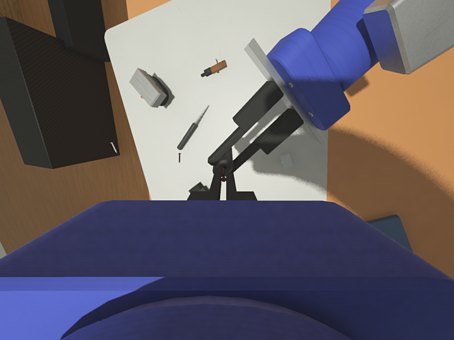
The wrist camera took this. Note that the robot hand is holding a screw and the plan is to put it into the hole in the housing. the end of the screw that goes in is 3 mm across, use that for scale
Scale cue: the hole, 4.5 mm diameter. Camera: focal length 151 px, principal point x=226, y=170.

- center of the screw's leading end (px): x=223, y=168
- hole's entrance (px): x=224, y=167
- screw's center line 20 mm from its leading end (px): x=223, y=179
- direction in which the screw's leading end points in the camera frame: [-0.06, -0.57, 0.82]
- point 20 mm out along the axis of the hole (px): x=224, y=178
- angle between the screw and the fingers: 20°
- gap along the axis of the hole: 0.4 mm
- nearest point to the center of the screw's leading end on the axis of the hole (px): x=224, y=167
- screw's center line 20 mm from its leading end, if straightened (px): x=222, y=179
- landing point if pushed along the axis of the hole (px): x=223, y=168

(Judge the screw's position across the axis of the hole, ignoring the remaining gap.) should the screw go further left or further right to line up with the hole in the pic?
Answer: further right

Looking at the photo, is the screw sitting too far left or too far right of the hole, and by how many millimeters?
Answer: Too far left, 1.9 mm

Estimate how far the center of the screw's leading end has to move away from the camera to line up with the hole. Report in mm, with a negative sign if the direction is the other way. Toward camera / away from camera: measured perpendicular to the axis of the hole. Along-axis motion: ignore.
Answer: -0.8
